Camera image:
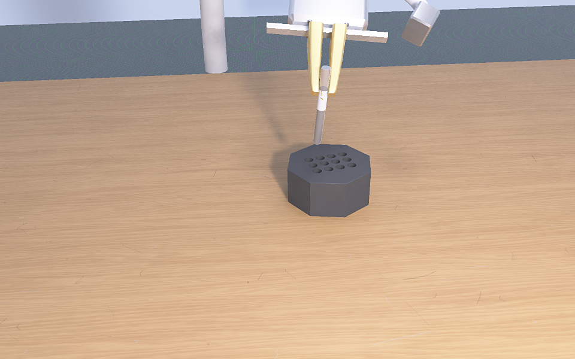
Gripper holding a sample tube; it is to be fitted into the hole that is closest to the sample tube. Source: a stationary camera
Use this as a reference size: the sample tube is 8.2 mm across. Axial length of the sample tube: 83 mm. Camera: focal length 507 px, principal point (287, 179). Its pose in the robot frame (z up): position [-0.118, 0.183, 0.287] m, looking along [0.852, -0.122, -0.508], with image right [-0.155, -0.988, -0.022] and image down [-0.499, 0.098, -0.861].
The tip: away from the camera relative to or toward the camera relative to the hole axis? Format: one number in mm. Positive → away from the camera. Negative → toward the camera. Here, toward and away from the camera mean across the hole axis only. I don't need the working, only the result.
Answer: 4.2
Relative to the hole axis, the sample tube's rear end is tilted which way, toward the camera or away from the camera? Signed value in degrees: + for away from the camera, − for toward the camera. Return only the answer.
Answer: -12
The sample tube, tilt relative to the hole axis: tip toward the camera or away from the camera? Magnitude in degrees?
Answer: away, 12°
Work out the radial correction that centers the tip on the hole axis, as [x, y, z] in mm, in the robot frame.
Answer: [-4.2, 0.5, 0.0]
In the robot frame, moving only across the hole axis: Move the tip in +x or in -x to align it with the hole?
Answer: -x
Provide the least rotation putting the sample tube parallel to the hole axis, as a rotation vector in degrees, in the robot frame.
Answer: [-3, 12, 0]
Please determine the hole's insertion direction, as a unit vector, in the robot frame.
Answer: [0.00, 0.00, -1.00]
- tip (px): (316, 143)
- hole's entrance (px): (316, 170)
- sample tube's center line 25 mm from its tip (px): (319, 123)
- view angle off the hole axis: 60°
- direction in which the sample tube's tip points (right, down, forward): [-0.06, 0.74, 0.67]
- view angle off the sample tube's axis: 52°
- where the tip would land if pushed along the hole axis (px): (316, 168)
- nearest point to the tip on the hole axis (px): (317, 145)
